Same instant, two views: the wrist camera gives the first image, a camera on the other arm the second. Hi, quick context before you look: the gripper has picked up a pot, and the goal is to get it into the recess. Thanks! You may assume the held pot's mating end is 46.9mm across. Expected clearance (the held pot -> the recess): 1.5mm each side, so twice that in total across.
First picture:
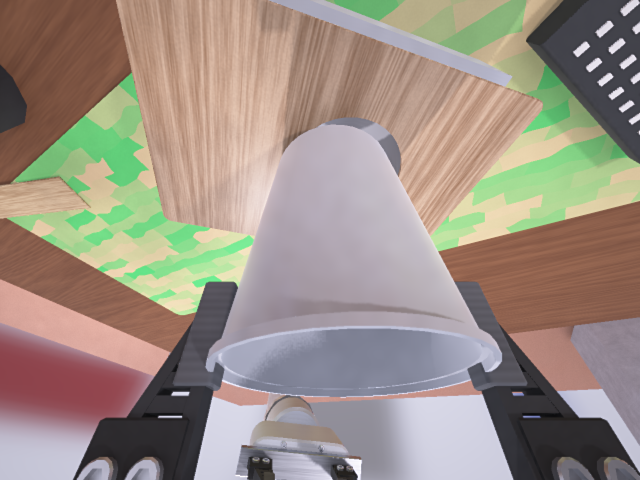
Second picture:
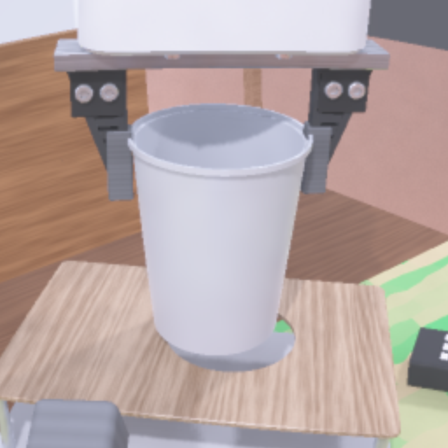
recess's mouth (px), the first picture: (345, 173)
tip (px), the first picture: (332, 178)
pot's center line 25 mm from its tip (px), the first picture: (335, 219)
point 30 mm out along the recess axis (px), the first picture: (352, 218)
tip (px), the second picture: (215, 317)
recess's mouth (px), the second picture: (231, 333)
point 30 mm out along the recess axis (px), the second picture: (233, 265)
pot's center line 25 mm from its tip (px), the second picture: (216, 261)
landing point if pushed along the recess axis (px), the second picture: (214, 332)
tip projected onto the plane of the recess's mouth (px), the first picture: (331, 170)
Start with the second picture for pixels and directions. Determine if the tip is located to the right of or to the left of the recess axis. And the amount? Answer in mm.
6.4 mm left
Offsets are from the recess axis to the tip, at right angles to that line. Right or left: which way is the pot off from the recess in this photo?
It's off to the left.
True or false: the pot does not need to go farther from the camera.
True
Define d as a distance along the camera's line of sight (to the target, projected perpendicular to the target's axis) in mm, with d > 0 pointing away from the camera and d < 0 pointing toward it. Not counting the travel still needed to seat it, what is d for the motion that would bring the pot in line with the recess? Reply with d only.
-1.0
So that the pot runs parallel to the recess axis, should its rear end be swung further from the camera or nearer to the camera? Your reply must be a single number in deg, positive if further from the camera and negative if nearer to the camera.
3
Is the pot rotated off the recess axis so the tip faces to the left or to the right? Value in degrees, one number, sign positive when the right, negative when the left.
0
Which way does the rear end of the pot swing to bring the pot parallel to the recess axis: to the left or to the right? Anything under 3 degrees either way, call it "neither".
neither
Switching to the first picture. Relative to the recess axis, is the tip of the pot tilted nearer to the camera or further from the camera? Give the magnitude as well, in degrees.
3 degrees nearer
